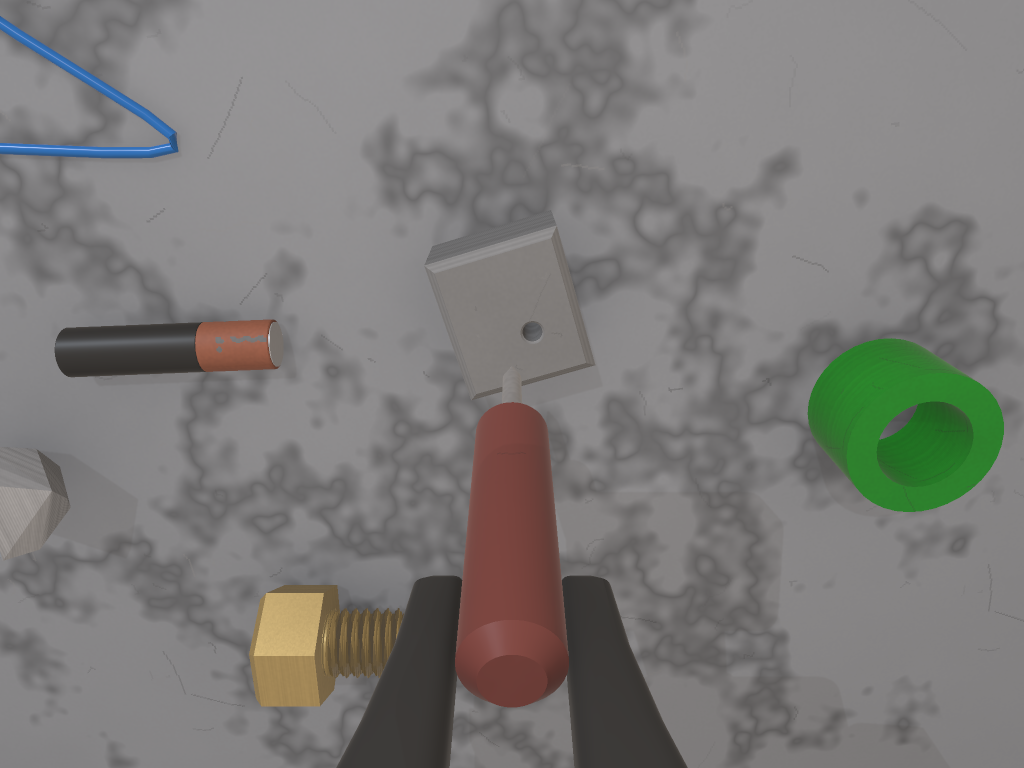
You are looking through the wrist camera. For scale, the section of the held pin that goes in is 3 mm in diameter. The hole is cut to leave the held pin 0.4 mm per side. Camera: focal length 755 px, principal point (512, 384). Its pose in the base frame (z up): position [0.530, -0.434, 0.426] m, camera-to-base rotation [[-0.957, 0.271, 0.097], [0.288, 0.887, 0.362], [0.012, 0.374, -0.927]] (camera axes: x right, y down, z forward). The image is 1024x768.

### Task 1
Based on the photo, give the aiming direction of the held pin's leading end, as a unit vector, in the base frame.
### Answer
[-0.03, -0.04, -1.00]
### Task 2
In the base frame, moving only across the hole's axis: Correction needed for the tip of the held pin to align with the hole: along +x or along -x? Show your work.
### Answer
Move right ≈ 4.1 mm, along [-0.98, 0.21, 0.00]
Move farther from the camera ≈ 0.1 mm, along [0.21, 0.98, 0.00]
x: 4.1 × -0.98 + 0.1 × 0.21 = -4.0 mm
Answer: -x
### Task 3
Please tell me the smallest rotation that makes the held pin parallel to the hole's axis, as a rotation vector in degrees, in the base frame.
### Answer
[2, -1, 0]
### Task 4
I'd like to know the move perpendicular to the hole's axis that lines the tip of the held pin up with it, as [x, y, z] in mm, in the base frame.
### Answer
[-4.0, 1.0, 0.0]
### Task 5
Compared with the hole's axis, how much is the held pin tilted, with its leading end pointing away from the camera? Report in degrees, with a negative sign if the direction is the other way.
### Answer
-3
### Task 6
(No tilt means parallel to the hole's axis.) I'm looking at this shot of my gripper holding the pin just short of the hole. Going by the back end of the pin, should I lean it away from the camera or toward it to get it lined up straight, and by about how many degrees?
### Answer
Toward the camera, 3°
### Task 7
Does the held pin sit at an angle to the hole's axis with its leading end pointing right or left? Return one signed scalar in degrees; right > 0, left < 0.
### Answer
1
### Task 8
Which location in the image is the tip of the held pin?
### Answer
(512, 367)
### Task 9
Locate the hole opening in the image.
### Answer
(532, 332)
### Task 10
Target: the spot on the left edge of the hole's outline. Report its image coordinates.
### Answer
(522, 333)
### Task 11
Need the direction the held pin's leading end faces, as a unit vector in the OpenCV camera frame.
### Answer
[0.00, -0.42, 0.91]
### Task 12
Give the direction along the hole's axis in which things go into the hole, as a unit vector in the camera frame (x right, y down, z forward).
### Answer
[-0.01, -0.37, 0.93]
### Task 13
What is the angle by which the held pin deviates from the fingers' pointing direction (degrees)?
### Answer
0°
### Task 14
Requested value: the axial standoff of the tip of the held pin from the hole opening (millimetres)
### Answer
18.2 mm
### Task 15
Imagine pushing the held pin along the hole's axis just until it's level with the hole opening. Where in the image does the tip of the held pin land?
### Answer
(510, 333)
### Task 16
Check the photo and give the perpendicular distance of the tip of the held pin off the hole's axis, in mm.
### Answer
4.1 mm
